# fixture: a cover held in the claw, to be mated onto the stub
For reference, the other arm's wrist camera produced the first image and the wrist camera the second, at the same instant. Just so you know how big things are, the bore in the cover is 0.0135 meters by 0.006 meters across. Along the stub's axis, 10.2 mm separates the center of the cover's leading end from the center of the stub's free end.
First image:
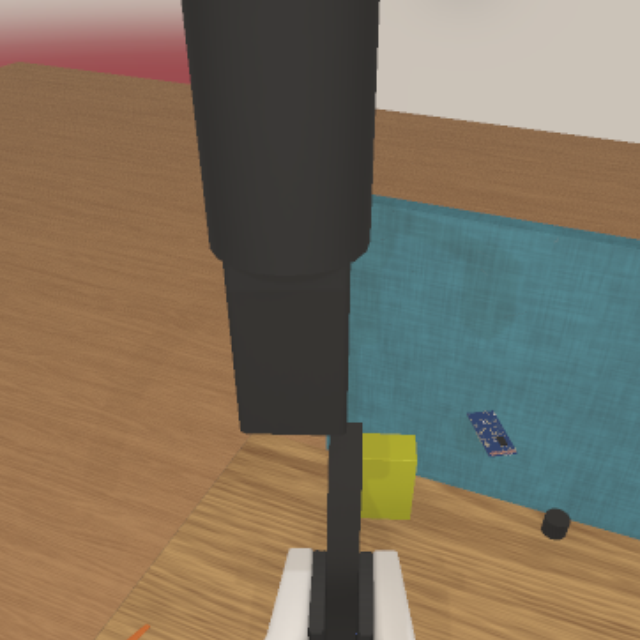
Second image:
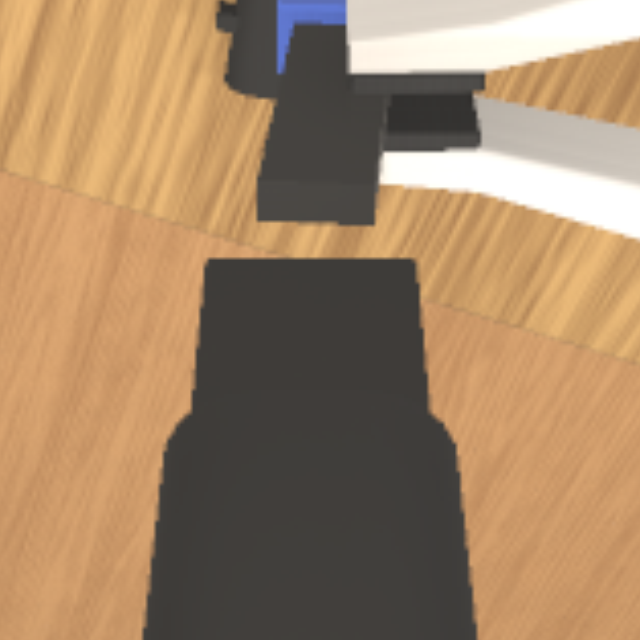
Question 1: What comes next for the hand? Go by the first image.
Swing the cover's rear end 5° further from the camera, pivoting on its leading end. Shift the cover 0.0069 m to the right. Then slide it straight on.
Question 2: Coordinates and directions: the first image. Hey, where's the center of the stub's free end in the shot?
(345,445)
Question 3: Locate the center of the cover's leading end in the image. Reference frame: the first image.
(298,387)
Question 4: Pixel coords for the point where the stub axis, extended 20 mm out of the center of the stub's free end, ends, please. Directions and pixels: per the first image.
(349,324)
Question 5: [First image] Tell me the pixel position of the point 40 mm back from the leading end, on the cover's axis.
(288,84)
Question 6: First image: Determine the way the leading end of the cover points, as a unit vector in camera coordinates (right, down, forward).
[0.00, 0.79, 0.61]
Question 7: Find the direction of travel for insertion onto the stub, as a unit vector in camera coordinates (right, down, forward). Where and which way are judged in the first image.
[-0.01, 0.84, 0.54]
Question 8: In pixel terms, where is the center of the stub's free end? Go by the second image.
(315,203)
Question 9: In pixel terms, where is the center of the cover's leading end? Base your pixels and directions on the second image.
(310,312)
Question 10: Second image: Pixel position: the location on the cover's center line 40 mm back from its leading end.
(309,592)
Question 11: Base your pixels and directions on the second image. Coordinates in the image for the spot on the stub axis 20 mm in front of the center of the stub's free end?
(296,312)
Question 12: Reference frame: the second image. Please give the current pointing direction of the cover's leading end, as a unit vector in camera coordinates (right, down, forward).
[0.03, -0.62, 0.78]
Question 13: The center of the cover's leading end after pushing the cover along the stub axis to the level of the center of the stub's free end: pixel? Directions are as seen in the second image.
(319,258)
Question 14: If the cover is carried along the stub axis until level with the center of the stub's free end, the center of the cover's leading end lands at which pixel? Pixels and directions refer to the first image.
(299,445)
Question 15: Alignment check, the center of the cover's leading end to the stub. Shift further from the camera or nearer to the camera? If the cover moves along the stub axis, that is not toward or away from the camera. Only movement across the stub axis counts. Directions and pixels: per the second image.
Nearer
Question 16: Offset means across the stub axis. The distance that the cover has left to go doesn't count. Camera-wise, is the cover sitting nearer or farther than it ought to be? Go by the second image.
farther
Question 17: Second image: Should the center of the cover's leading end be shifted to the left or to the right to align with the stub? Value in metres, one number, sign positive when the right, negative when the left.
-0.0014
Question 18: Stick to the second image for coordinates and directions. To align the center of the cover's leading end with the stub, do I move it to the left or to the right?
Left
